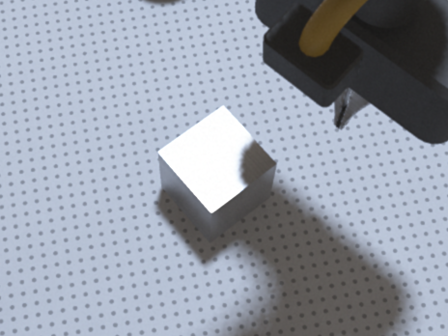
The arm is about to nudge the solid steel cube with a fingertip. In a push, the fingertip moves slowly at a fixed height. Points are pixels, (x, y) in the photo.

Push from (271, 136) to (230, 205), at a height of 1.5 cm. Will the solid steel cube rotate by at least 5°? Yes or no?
Yes
